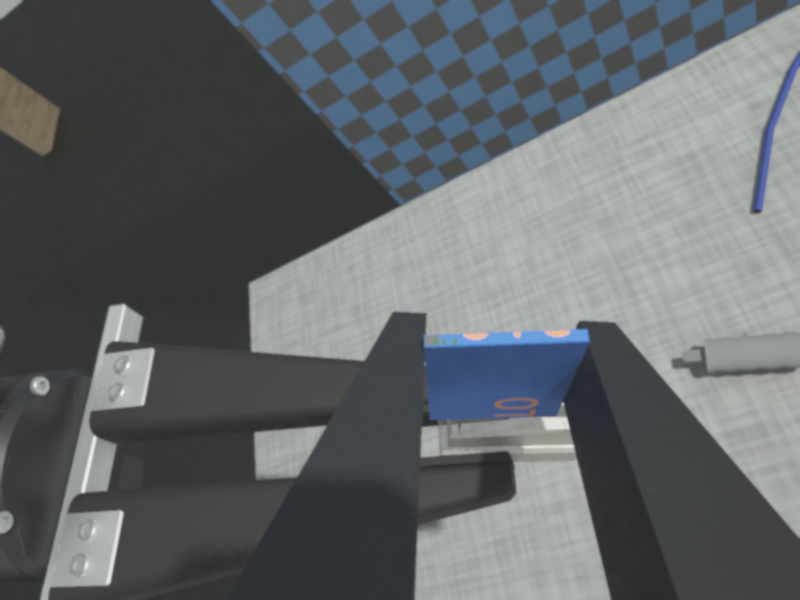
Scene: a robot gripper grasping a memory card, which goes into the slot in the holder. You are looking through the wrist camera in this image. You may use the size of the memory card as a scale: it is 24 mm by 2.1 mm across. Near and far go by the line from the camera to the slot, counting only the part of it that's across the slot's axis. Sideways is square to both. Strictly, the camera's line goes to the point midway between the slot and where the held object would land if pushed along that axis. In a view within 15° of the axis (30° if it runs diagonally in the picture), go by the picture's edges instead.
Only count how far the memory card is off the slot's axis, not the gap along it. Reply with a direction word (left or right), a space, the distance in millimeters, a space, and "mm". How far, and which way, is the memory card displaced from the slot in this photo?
left 5 mm
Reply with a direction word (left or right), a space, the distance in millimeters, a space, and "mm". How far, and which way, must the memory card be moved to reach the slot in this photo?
right 5 mm
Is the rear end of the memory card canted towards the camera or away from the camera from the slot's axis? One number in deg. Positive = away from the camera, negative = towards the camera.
1
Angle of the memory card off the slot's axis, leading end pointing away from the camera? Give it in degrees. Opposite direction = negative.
-1
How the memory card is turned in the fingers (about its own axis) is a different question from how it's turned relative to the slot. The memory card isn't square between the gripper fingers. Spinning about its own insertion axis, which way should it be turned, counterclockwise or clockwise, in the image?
clockwise
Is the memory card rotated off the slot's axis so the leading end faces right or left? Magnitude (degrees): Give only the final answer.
4 degrees right
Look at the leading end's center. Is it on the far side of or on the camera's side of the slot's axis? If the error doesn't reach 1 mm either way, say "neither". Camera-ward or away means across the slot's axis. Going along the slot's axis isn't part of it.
Camera's side
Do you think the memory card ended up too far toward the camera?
Yes
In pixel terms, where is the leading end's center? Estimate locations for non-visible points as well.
(492, 413)
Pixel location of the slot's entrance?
(520, 412)
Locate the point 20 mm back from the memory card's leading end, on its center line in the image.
(499, 371)
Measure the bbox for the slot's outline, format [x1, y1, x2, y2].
[462, 405, 579, 419]
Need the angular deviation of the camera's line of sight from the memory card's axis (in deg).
20
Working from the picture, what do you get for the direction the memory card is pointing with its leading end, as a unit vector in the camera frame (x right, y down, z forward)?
[0.07, 0.51, 0.86]
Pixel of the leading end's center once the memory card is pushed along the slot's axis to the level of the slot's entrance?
(485, 429)
